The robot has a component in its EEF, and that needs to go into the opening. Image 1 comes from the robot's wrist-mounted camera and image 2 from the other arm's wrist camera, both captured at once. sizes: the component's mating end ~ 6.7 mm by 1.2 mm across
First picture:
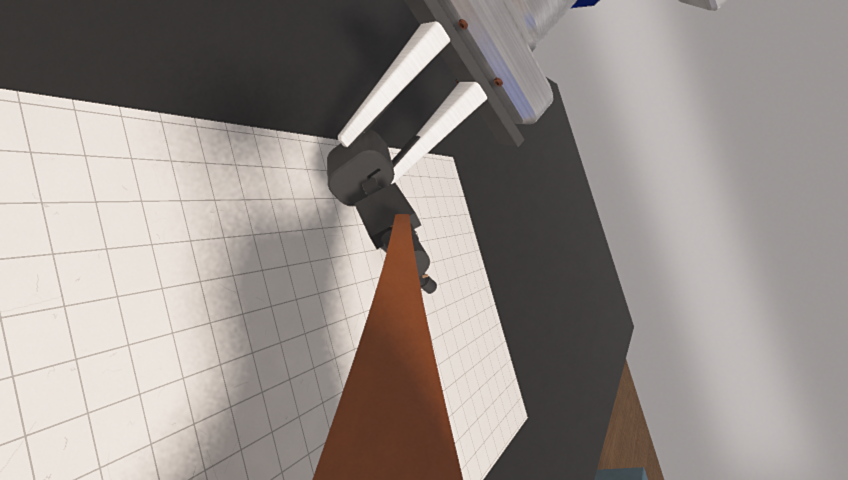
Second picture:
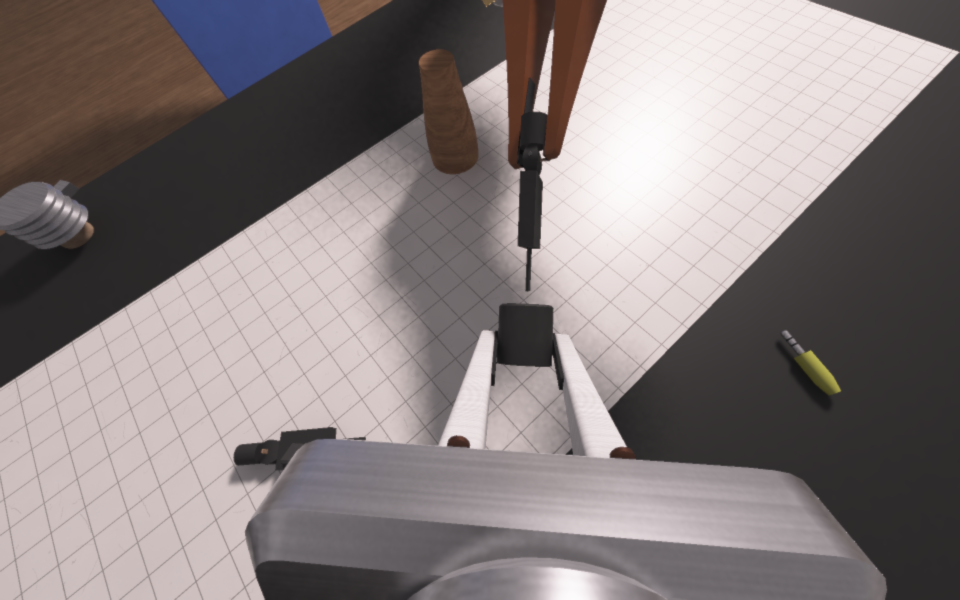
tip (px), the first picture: (368, 181)
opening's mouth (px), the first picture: (373, 173)
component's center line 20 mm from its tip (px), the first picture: (379, 201)
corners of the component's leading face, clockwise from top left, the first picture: (361, 184), (374, 177), (375, 179), (362, 186)
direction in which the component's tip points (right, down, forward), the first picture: [-0.30, -0.47, 0.83]
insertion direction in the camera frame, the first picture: [-0.16, -0.57, 0.81]
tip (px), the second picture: (527, 291)
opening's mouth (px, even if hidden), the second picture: (524, 305)
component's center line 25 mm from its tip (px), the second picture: (530, 229)
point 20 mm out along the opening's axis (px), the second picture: (526, 256)
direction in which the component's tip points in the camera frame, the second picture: [-0.03, 1.00, 0.09]
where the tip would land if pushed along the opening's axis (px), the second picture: (527, 305)
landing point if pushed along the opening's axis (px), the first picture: (367, 175)
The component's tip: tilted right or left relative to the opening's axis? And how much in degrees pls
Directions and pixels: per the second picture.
0°
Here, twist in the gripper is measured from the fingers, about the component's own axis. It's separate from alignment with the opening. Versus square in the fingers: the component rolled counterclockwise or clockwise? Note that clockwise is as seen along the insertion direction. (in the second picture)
counterclockwise
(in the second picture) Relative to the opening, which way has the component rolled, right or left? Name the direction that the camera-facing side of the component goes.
left
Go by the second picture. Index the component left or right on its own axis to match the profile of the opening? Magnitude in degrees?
13° right
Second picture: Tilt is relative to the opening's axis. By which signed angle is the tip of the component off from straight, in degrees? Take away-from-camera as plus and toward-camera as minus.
+10°
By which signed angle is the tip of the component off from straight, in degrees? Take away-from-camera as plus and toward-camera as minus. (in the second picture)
+10°
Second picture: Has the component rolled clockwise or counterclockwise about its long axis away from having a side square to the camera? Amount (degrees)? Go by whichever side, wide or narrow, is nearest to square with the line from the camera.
Can't tell exactly from this view: probably between 16° clockwise and 13° counterclockwise. A closer look or another angle would help.
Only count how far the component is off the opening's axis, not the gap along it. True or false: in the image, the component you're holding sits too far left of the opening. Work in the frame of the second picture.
False
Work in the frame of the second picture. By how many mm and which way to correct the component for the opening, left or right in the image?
1.2 mm left
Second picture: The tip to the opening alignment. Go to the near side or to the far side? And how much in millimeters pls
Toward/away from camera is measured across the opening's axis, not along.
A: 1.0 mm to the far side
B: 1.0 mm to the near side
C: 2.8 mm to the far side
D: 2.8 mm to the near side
D
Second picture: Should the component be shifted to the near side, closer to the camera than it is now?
Yes
